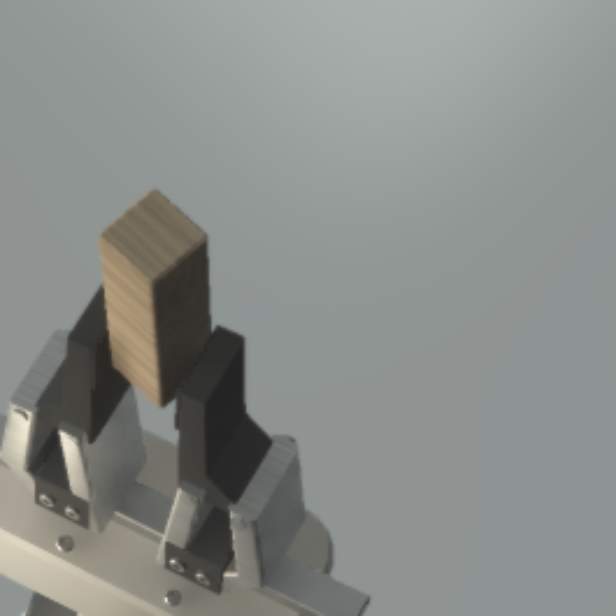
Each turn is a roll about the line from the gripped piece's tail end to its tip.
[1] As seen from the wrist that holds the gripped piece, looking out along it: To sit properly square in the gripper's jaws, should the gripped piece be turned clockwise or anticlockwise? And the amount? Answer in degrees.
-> 18° clockwise
